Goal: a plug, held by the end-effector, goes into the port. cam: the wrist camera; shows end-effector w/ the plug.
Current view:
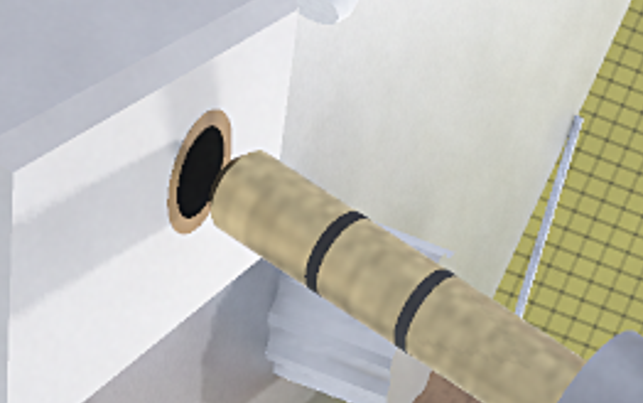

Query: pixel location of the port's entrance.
(200, 172)
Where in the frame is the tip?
(232, 183)
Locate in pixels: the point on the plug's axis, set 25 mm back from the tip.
(523, 374)
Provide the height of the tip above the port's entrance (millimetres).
2.4 mm
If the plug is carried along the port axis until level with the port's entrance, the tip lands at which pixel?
(200, 171)
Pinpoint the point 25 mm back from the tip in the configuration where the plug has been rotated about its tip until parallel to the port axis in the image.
(567, 312)
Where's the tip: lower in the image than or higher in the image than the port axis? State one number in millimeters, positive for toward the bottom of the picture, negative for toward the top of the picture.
0.0
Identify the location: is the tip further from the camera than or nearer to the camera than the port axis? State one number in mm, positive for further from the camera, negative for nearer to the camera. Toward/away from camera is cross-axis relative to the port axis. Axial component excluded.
-0.1
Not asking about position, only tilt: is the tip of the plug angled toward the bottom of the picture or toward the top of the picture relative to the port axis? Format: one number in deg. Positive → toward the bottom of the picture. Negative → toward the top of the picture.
-12
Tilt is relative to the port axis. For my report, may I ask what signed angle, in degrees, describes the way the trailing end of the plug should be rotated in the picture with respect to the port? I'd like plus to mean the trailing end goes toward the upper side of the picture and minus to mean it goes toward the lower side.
+12°
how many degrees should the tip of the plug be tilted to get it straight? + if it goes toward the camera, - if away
+8°
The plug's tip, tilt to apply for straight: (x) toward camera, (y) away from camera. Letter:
x
